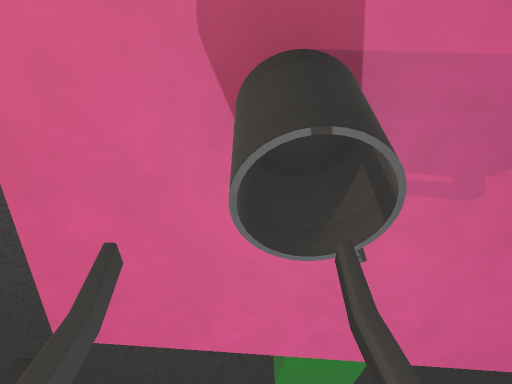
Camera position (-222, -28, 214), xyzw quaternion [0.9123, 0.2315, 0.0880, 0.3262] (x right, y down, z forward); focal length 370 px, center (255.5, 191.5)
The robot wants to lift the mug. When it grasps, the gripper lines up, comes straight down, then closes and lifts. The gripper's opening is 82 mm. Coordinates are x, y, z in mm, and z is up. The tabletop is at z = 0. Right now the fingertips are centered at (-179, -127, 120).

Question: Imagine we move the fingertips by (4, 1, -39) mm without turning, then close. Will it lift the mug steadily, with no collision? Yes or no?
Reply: Yes
